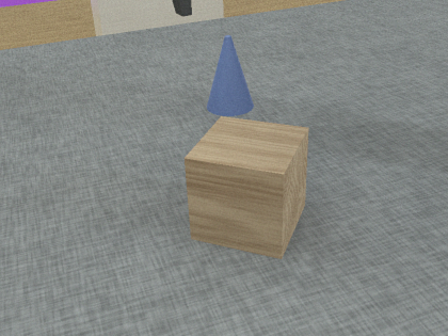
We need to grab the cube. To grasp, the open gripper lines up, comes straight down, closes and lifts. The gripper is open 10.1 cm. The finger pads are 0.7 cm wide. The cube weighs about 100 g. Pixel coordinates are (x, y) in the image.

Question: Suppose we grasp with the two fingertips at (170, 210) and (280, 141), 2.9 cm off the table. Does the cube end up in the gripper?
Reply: Yes.
